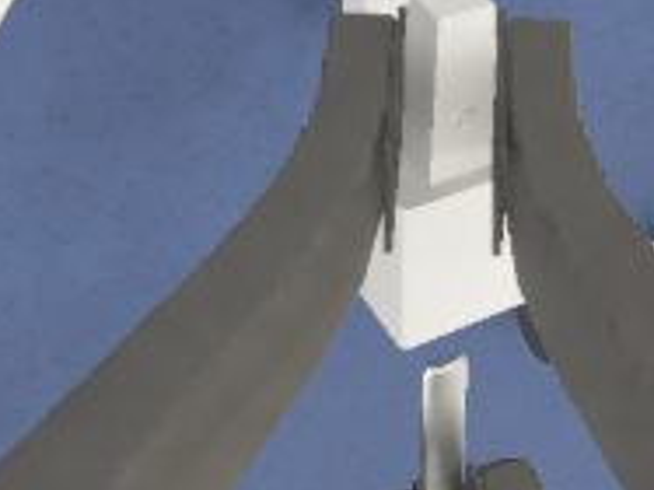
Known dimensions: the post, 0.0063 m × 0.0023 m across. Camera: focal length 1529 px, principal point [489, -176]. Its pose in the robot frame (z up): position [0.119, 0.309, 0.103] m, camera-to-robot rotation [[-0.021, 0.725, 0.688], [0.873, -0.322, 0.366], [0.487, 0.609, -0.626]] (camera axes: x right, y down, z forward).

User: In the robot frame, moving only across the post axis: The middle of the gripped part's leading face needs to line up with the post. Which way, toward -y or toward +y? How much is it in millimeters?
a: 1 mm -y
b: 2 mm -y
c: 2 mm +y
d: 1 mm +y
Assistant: c
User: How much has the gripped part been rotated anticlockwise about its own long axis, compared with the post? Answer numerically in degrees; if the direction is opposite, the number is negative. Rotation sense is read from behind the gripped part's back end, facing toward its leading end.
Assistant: 0
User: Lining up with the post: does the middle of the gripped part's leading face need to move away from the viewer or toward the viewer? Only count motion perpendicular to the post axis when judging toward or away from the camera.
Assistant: Away
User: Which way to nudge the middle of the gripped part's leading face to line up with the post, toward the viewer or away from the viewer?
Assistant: Away
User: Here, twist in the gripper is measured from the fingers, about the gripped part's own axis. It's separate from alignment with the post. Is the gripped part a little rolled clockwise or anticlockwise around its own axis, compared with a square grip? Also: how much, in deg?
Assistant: 31 deg anticlockwise
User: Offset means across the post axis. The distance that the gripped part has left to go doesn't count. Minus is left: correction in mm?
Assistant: 1 mm
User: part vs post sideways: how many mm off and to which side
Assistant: 1 mm, left
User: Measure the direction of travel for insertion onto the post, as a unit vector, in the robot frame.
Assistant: [0.95, -0.17, 0.26]
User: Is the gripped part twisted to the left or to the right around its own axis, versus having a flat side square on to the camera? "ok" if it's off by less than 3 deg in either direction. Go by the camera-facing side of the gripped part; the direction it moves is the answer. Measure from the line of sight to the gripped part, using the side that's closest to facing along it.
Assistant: Right
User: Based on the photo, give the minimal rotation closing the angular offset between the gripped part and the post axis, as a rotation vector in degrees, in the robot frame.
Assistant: [0, 0, 0]
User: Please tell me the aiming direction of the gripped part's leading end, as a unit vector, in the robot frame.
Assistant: [0.95, -0.17, 0.26]
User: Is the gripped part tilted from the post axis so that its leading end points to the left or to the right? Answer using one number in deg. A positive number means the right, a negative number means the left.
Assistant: 0
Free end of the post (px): [444, 361]
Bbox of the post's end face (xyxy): [425, 353, 463, 370]
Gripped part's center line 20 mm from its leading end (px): [446, 148]
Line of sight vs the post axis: 45 deg
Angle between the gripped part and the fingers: 90 deg
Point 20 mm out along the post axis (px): [449, 233]
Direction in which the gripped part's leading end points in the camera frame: [-0.04, 0.90, 0.43]
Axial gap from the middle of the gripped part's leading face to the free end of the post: 14 mm
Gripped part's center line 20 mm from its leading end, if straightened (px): [446, 148]
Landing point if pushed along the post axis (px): [438, 376]
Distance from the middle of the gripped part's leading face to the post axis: 2 mm
